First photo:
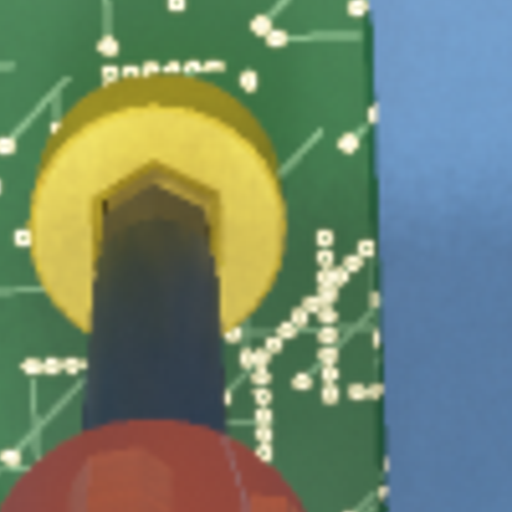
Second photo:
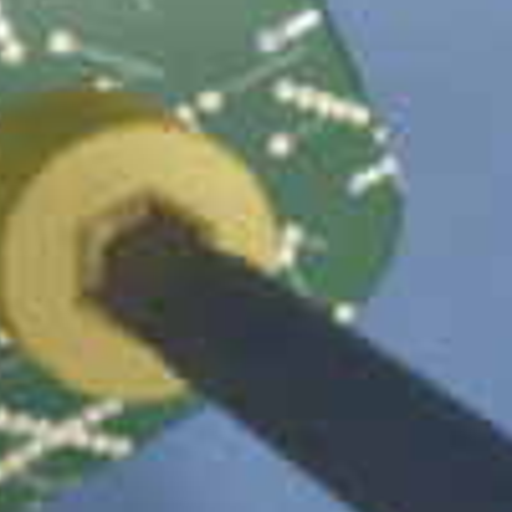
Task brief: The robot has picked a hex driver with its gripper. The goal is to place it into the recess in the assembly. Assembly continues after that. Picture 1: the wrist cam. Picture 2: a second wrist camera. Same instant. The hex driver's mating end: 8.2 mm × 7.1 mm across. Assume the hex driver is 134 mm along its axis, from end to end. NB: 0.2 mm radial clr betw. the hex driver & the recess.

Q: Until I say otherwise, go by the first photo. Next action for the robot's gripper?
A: It's lined up and straight, so guide it straight in.
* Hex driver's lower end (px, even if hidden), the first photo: (156, 239)
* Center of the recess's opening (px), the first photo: (156, 232)
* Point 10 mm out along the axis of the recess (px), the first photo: (155, 272)
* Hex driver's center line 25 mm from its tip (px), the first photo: (155, 345)
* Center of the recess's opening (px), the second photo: (145, 266)
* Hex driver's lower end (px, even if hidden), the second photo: (151, 273)
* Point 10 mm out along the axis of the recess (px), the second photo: (205, 310)
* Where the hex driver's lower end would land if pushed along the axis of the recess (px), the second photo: (143, 267)
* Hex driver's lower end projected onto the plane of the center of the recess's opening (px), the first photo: (156, 234)

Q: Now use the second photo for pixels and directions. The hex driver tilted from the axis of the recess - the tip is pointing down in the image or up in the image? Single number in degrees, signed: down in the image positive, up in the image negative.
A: -0.3

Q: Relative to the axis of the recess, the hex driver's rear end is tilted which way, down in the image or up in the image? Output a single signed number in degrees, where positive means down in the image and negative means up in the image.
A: 0.3
